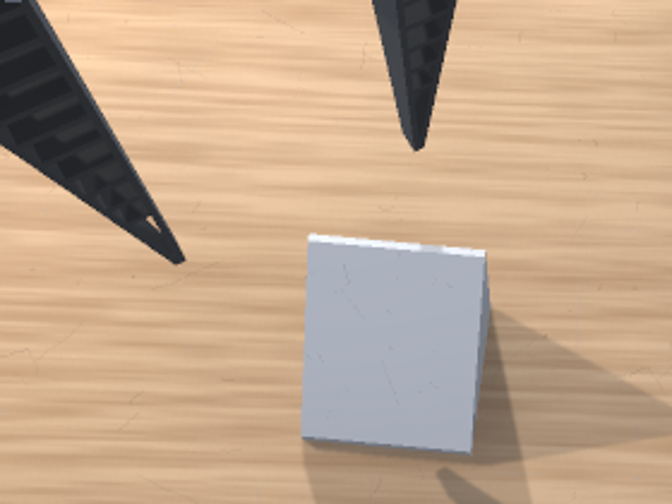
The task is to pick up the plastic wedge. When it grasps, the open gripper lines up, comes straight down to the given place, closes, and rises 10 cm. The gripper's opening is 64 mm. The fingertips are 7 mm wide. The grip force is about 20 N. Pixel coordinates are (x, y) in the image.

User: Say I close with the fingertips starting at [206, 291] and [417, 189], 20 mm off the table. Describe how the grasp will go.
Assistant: A finger catches its edge, and pushes it aside.
